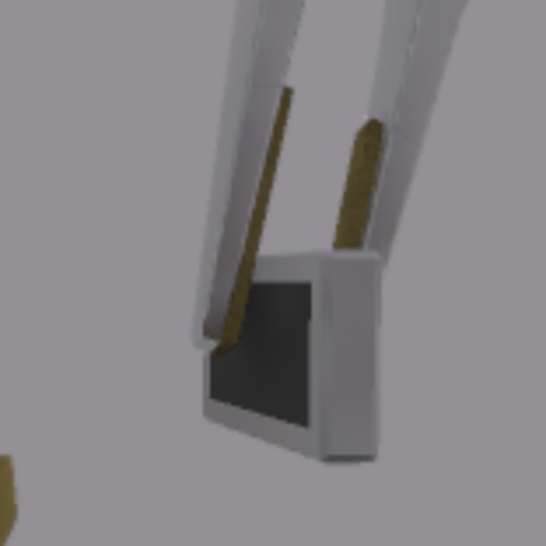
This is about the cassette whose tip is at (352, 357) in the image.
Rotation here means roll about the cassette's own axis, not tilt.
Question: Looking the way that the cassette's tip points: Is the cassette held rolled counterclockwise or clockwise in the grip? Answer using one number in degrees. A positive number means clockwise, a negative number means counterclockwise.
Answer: 17.0

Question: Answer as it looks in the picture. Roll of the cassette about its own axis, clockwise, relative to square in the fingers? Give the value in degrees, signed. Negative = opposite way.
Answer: -17.0

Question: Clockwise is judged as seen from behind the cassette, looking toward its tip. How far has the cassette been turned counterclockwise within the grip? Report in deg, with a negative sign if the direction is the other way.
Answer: -17.0
